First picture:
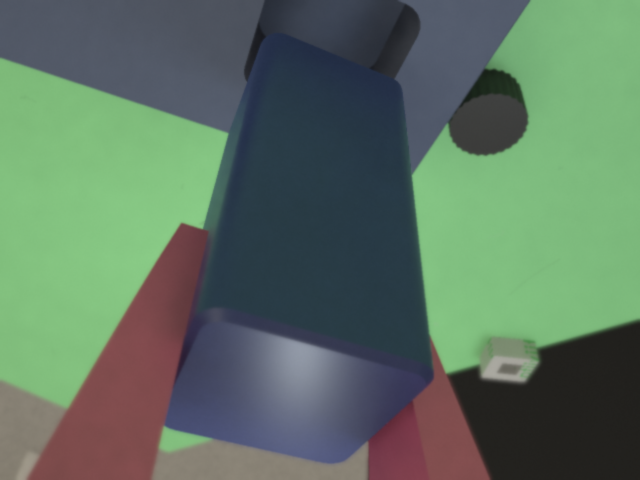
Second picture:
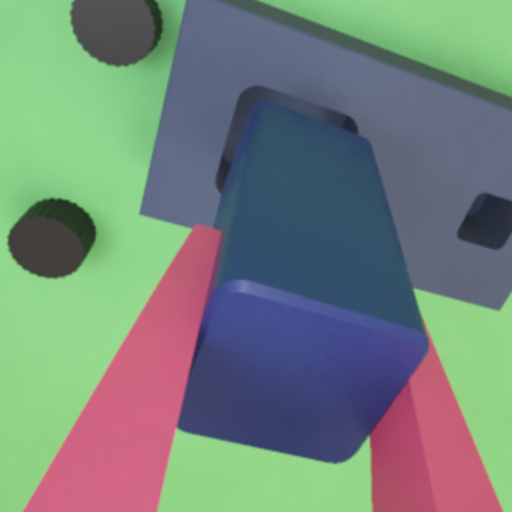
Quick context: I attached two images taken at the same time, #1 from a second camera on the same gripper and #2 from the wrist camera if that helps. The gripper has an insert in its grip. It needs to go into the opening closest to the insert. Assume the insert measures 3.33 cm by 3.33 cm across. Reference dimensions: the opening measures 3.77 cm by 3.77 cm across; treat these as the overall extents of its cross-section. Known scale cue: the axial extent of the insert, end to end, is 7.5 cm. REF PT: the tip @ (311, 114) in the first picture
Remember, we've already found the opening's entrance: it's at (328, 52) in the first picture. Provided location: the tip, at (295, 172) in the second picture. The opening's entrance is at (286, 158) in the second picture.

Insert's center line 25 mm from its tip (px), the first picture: (305, 182)
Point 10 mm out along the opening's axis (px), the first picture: (325, 74)
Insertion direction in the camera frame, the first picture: [0.08, -0.75, 0.65]
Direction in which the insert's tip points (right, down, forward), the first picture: [0.04, -0.71, 0.70]
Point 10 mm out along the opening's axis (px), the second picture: (286, 170)
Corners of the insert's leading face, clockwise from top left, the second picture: (259, 99), (371, 142), (325, 235), (223, 201)
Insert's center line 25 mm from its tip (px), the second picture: (294, 220)
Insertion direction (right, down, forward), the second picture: [-0.08, -0.49, 0.87]
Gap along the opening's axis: 21 mm
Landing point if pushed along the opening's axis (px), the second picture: (293, 146)
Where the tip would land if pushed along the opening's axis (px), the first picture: (319, 65)
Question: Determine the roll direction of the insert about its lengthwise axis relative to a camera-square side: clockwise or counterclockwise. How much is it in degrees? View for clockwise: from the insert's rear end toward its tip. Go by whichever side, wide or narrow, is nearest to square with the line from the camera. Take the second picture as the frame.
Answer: 20.5° clockwise
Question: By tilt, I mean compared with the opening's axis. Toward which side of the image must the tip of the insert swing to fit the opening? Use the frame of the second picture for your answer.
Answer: Left
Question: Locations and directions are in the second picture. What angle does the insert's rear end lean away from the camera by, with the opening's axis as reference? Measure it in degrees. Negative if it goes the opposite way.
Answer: 3.6
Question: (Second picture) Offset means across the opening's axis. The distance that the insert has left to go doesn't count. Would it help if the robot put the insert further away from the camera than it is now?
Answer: Yes
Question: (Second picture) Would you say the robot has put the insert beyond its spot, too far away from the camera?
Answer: No
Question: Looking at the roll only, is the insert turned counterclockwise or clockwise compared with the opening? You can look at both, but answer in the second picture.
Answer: Clockwise
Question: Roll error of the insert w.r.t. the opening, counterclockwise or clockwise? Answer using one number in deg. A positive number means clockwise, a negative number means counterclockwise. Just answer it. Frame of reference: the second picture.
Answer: 2.3
